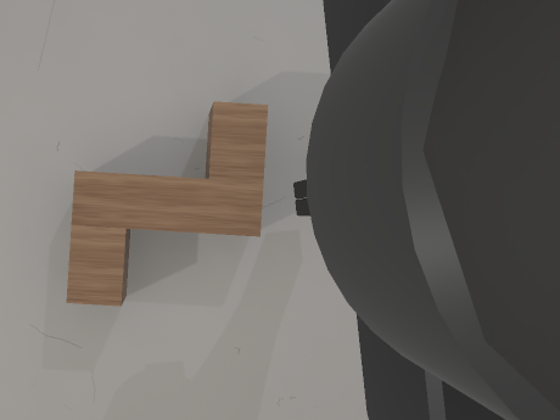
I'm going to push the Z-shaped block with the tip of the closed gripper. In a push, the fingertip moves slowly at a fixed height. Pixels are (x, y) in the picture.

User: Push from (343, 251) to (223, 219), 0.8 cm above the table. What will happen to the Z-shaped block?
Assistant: It slides along with almost no turn.
